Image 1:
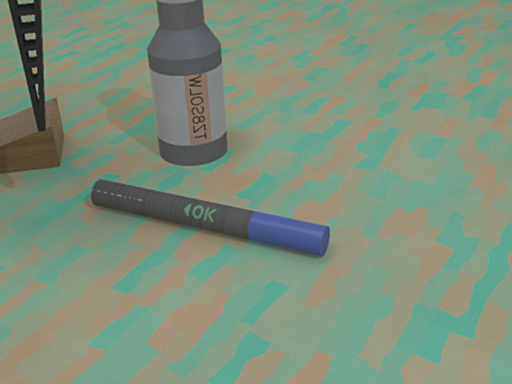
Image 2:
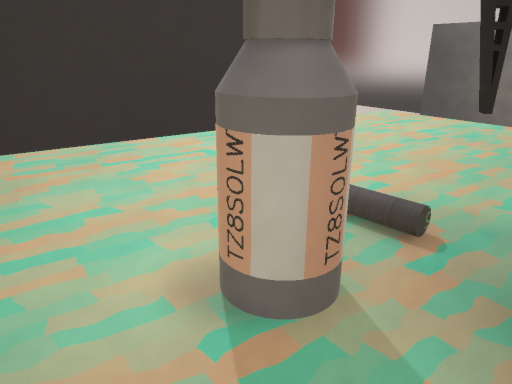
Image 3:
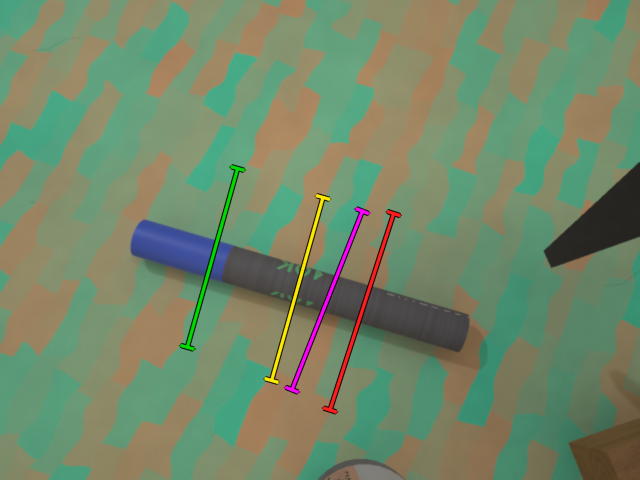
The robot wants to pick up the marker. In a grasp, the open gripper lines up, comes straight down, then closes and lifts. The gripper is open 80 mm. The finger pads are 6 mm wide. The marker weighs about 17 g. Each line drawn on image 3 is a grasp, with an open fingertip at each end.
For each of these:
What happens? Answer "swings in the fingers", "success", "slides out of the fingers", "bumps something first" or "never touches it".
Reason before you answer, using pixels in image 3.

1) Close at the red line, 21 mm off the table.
Open fingertips: (329, 410) and (393, 213)
Way in: clear.
Between the pads: nothing. They close 5 mm short of it.
Answer: never touches it
